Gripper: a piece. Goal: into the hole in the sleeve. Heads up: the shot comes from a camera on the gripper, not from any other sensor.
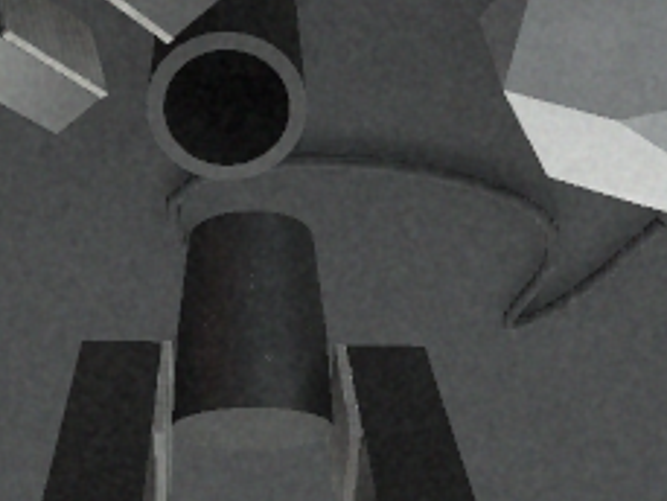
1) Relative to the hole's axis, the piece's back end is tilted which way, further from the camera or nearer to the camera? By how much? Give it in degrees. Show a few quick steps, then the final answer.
If it were straight, the piece would be seen about 35° from end-on
It's seen about 64° from end-on
Its back end leans 64 - 35 = 29° further from the camera, so its leading end points nearer to the camera
Final answer: Further, 29°
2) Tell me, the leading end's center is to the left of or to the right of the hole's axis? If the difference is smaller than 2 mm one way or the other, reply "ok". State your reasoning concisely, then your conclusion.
Leading end at (251, 239), hole at (226, 109)
Gap along the axis ≈ 41.9 mm
Pushed straight in, it lands at (248, 115)
Its miss has a component of 21.8 px to the right
Scale that way ≈ 5.15 px/mm
Offset = 21.8 / 5.15 = 4.2 mm
Final answer: Right
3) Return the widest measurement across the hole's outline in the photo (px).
126 px
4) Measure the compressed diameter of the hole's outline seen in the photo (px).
116 px
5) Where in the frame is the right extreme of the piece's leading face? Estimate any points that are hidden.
(312, 239)
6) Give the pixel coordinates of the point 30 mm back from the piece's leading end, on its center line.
(252, 414)
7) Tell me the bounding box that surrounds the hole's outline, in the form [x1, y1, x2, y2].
[163, 49, 289, 165]
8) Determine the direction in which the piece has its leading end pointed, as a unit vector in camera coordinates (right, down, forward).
[0.00, -0.96, 0.29]
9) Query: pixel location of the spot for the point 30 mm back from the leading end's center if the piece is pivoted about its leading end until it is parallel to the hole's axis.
(253, 360)
